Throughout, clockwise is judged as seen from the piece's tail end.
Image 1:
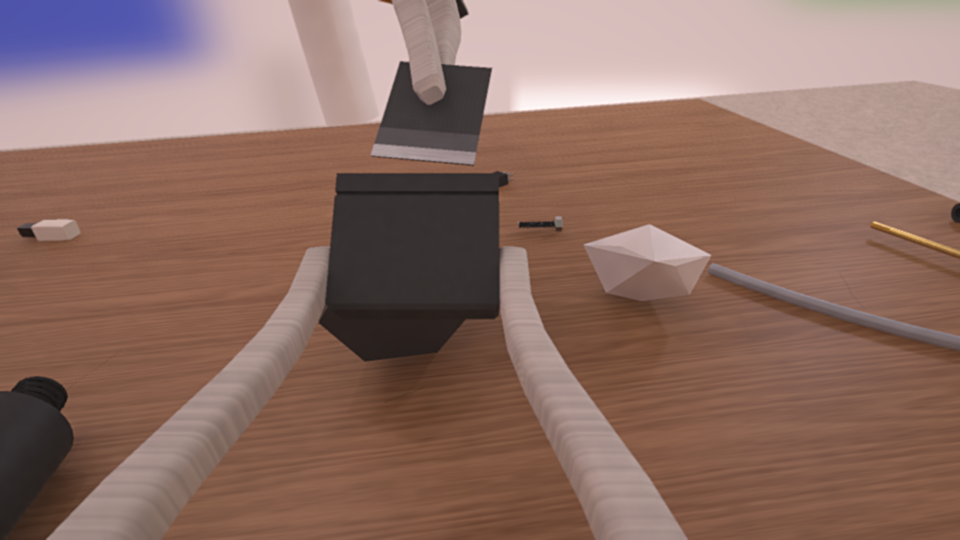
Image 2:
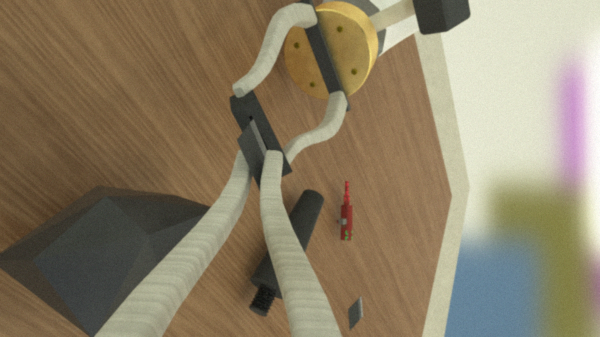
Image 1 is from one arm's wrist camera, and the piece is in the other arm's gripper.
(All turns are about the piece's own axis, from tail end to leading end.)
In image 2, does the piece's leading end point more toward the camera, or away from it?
away
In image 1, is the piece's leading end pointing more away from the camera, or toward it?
toward
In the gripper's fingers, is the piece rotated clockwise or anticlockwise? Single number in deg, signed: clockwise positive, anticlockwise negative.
-22.9
